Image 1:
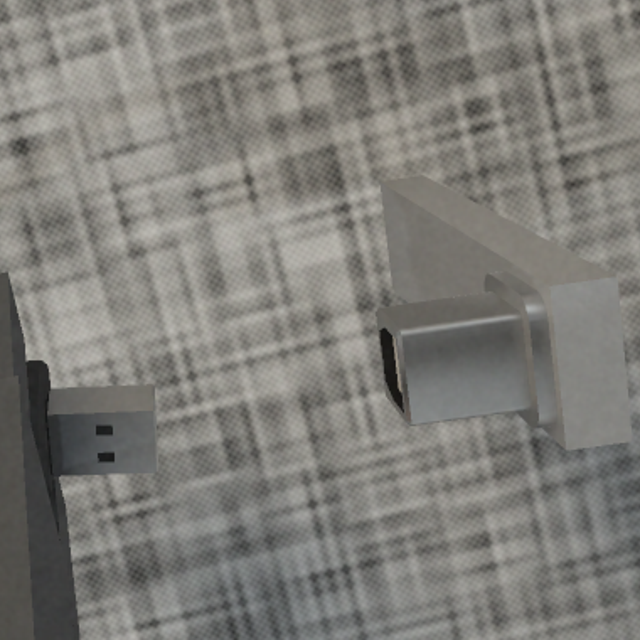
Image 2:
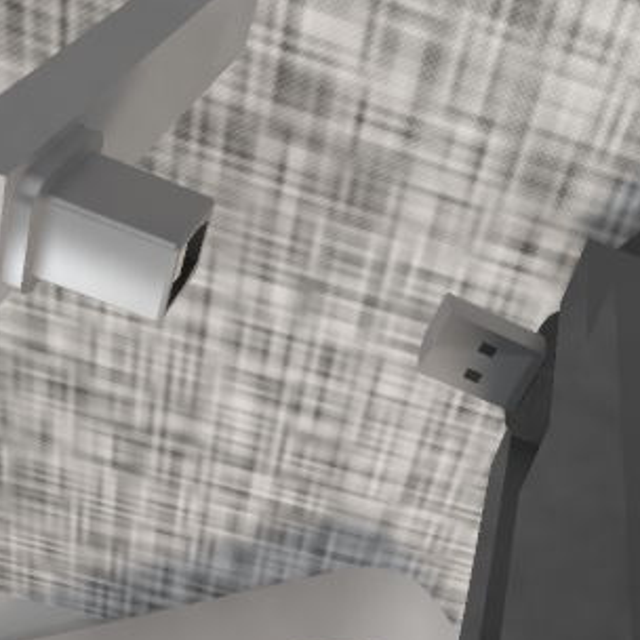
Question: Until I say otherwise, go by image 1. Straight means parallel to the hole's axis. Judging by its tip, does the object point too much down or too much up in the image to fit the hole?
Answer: down
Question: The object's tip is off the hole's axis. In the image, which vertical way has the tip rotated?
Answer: Down
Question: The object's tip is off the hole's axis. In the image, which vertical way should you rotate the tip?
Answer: Up
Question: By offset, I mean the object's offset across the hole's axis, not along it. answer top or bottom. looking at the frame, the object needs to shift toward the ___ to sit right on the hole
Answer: top
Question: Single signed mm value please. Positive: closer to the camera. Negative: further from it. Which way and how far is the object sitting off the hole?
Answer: -2.1
